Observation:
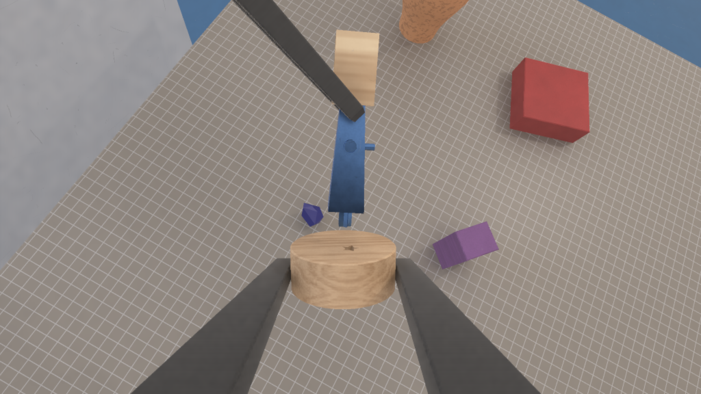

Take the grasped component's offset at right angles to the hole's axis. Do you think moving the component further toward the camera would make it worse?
No
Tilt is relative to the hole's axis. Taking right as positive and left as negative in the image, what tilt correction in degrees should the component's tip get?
4°
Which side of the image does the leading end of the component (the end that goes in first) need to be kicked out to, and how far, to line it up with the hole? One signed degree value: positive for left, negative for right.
-4°
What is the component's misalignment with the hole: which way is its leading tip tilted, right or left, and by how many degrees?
Left, 4 degrees
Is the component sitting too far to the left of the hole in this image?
Yes
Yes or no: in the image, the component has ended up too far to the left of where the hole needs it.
Yes
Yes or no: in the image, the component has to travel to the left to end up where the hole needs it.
No
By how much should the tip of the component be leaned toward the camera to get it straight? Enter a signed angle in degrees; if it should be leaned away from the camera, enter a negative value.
-2°
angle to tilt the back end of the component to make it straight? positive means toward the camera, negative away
+2°
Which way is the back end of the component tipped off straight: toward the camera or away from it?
The back end is tipped away from the camera.
